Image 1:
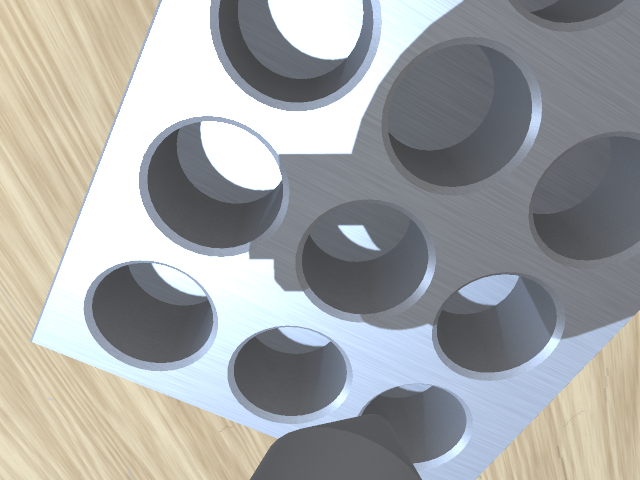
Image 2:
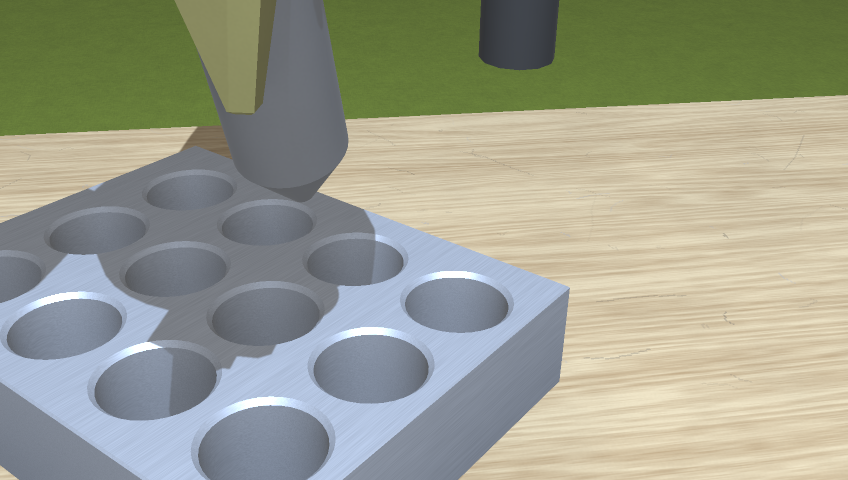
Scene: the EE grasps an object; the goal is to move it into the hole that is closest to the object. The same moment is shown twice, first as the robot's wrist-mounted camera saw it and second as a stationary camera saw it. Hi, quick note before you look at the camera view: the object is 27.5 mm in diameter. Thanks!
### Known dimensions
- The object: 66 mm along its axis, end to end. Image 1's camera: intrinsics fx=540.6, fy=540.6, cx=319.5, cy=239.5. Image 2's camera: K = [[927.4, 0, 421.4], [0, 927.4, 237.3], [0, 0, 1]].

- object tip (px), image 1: (376, 427)
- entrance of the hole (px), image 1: (365, 264)
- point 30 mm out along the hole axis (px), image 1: (378, 347)
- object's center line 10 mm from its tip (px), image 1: (358, 470)
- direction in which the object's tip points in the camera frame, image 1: [0.36, -0.38, 0.85]
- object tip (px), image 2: (302, 193)
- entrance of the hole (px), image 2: (265, 311)
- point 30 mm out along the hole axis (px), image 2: (258, 212)
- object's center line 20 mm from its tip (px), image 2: (287, 134)
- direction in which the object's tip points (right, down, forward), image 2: [0.07, 0.65, 0.76]
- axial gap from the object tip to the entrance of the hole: 37 mm
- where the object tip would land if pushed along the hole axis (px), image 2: (308, 316)
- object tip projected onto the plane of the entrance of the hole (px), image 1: (361, 309)
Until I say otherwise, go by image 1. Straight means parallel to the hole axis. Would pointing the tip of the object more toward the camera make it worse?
No
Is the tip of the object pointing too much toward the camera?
No
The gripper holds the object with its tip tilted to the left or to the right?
The tip is tilted to the right.
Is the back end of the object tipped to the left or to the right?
left
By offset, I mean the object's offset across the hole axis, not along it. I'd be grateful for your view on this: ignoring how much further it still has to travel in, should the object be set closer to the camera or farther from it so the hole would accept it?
closer
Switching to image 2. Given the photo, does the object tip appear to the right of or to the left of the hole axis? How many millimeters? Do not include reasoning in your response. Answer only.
11 mm right
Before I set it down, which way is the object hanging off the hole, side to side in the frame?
Right
